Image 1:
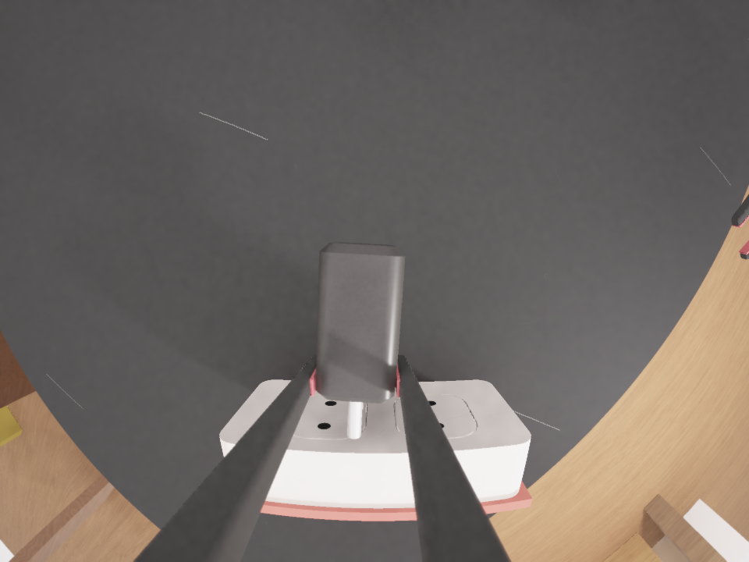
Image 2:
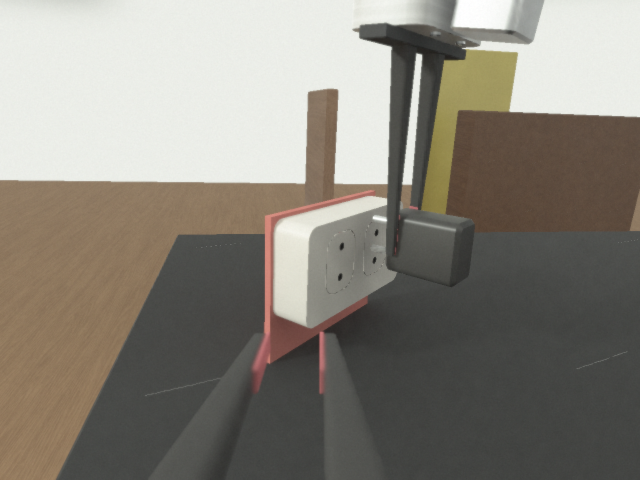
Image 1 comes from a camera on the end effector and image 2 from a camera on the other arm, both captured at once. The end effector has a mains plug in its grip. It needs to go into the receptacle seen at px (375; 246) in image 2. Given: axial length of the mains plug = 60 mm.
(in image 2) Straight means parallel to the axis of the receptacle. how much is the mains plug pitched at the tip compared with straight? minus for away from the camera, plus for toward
-4°
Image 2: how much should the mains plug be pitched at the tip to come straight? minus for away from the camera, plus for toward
+4°
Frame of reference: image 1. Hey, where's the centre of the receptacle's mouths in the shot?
[327, 414]
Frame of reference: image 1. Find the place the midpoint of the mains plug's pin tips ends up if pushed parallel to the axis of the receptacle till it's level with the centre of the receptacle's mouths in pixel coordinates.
[356, 431]
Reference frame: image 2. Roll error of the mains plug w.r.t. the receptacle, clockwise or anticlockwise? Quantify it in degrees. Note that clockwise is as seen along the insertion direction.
0°
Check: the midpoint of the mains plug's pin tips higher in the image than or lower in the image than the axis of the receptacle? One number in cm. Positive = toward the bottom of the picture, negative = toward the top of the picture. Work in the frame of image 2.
-0.82
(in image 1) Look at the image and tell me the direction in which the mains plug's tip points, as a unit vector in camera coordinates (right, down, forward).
[-0.06, 0.99, 0.13]
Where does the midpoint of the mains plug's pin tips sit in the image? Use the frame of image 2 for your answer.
[373, 233]
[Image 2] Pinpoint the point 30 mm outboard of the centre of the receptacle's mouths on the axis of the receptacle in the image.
[417, 256]
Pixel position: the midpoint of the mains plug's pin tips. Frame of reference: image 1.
[355, 421]
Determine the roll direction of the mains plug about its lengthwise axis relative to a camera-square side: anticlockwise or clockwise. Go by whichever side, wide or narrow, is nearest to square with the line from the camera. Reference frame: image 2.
Anticlockwise
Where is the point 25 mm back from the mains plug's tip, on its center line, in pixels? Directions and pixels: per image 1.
[358, 354]
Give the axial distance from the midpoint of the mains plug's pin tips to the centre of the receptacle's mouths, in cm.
0.38
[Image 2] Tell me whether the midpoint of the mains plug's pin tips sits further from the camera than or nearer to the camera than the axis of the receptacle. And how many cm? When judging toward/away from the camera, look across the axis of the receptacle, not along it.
1.50 cm nearer
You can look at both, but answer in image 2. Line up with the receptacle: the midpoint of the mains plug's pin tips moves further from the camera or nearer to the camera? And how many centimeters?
1.50 cm further
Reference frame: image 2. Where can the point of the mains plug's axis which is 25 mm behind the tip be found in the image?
[408, 241]
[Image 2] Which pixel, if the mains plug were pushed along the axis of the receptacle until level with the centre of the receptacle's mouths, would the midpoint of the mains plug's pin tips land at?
[367, 231]
